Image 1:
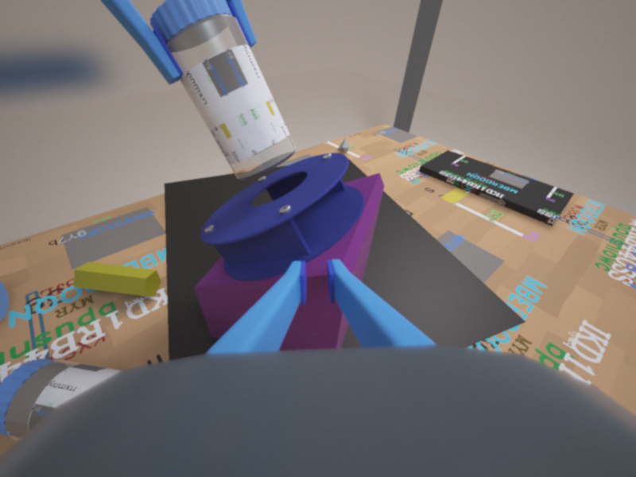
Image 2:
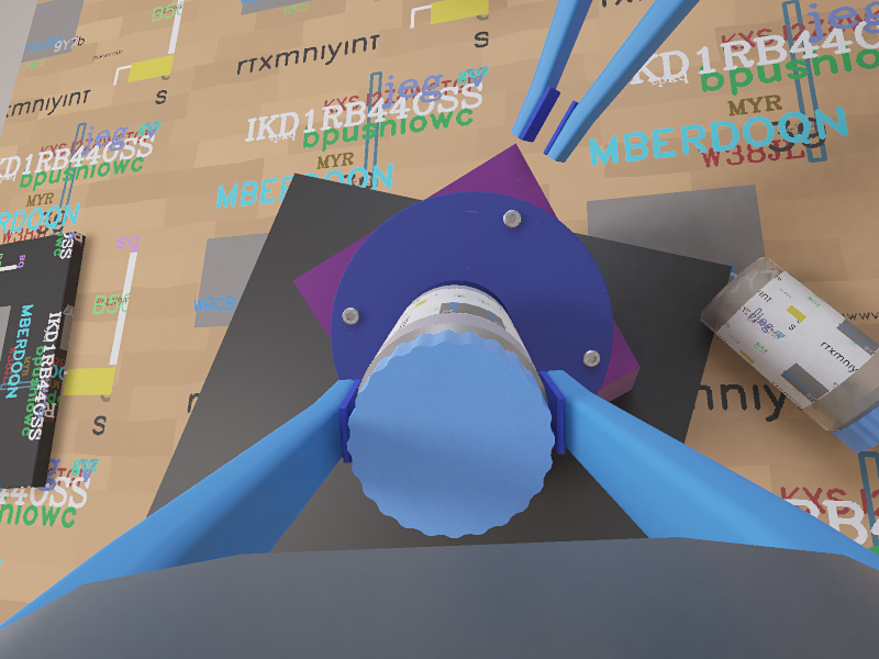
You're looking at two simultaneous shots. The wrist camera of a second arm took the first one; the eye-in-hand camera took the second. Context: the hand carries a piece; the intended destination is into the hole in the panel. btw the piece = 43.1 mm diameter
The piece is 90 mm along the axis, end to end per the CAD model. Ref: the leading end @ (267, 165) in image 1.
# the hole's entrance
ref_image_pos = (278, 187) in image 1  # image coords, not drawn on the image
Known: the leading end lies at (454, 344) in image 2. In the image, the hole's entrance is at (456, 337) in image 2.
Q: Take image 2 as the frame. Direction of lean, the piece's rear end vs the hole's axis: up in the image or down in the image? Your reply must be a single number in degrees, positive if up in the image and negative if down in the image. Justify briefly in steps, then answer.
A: Leading end at (454, 344)
50 mm back along its center line: (453, 384)
If it were straight, that would be at (458, 381)
The difference has a component of 3.1 px down in the image
At about 3.61 px/mm, that's 3.1 / 3.61 = 0.9 mm
Its rear end leans asin(0.9 / 50) = 1° that way, so its leading end points up in the image
Answer: -1

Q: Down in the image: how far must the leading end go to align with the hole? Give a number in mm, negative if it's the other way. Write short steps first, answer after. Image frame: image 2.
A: Leading end at (454, 344), hole at (456, 337)
Gap along the axis ≈ 16.6 mm
Pushed straight in, it lands at (454, 336)
Its miss has a component of 1.4 px up in the image
Scale that way ≈ 2.54 px/mm
Offset = 1.4 / 2.54 = 0.6 mm
Answer: 0.6
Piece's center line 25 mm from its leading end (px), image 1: (248, 128)
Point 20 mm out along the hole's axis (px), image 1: (263, 161)
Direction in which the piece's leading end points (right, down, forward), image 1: [0.41, 0.81, 0.42]
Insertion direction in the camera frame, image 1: [0.43, 0.79, 0.44]
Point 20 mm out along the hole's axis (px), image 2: (457, 348)
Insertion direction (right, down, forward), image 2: [0.01, -0.17, 0.99]
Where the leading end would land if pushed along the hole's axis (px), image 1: (279, 187)

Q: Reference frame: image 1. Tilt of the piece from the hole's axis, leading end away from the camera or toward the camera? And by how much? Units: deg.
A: 2° toward

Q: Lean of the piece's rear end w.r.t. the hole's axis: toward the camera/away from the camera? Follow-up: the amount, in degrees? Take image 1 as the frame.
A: 2° away
